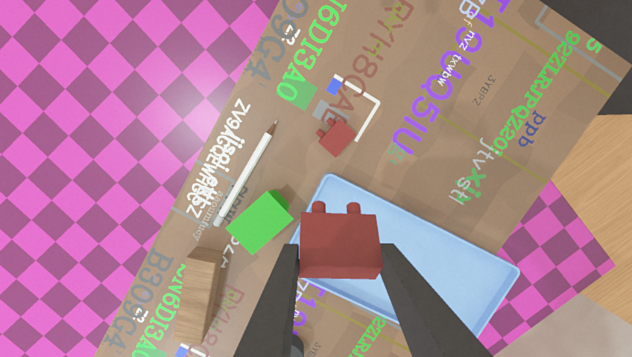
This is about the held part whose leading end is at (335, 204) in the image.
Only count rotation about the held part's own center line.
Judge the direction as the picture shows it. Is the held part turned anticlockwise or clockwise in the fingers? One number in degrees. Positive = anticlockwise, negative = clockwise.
-4
